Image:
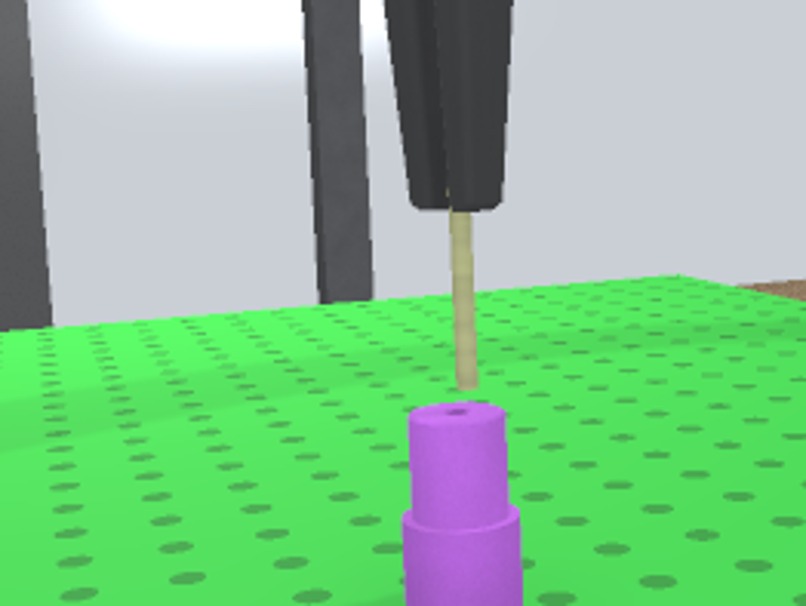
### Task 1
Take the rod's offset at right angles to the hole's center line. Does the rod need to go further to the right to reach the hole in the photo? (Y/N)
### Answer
N
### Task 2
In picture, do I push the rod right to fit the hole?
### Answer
No
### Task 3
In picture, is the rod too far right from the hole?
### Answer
Yes
